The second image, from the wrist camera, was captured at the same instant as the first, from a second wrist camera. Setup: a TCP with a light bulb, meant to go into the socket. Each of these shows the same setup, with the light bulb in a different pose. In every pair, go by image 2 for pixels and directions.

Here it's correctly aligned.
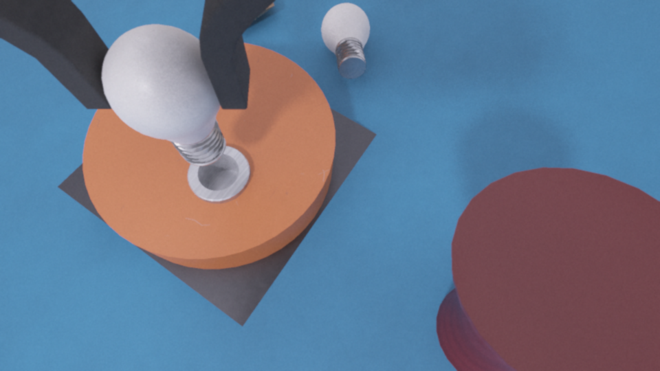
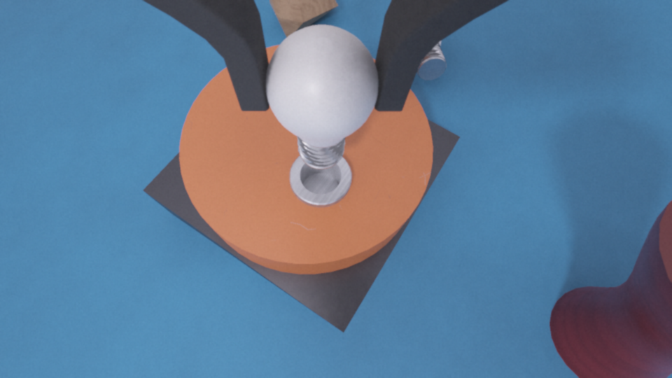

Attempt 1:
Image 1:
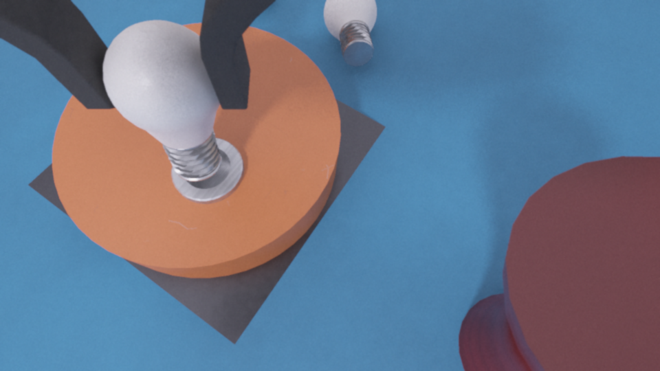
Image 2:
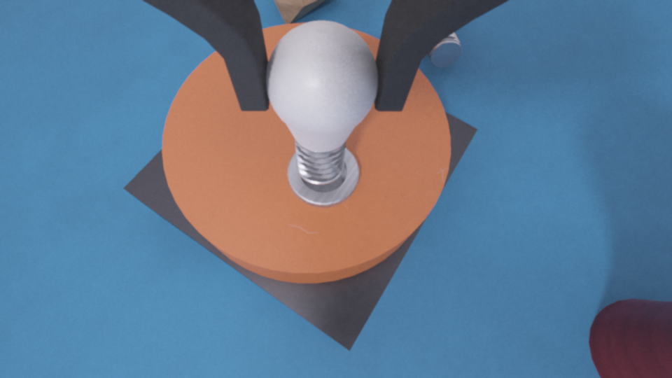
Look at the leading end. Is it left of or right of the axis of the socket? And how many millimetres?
left, 1 mm
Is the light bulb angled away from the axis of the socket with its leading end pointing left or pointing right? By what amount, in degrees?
left, 0.4°
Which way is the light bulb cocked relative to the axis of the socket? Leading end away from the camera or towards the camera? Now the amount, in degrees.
towards, 14.8°
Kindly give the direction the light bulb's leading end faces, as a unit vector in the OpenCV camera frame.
[-0.04, 0.61, 0.79]

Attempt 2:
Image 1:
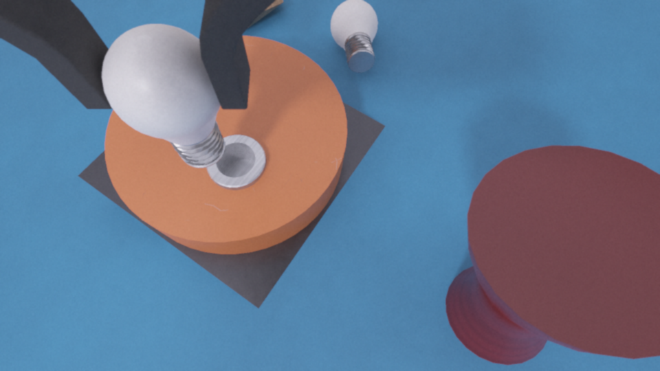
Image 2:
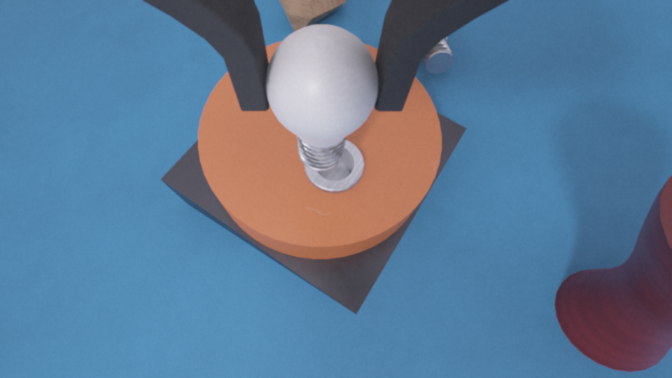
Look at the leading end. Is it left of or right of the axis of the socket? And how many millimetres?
left, 5 mm
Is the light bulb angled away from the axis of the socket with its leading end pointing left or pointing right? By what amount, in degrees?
right, 0.2°
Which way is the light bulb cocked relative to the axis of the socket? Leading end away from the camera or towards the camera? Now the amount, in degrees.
towards, 1.7°
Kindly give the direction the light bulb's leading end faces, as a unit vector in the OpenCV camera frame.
[-0.03, 0.42, 0.91]

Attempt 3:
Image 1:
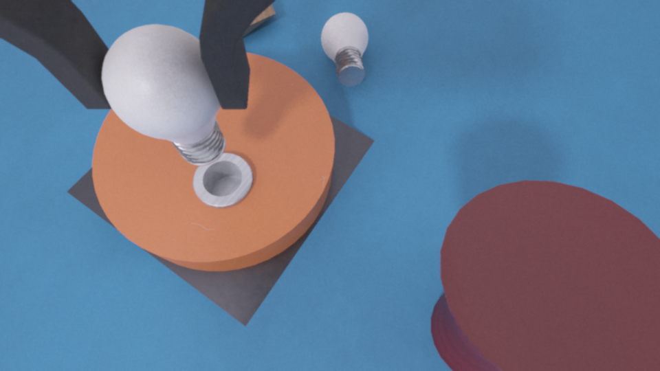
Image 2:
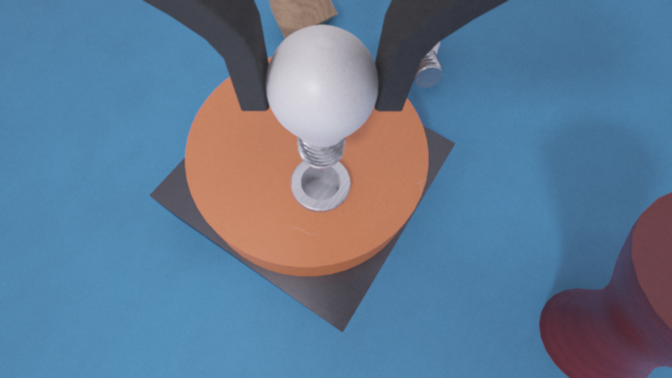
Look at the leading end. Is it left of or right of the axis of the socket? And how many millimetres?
0 mm
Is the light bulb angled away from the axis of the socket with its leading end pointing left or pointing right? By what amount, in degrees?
left, 0.1°
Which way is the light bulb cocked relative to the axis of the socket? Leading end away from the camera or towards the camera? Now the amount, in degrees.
away, 0.1°
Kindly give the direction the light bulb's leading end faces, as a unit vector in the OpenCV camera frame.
[-0.03, 0.39, 0.92]
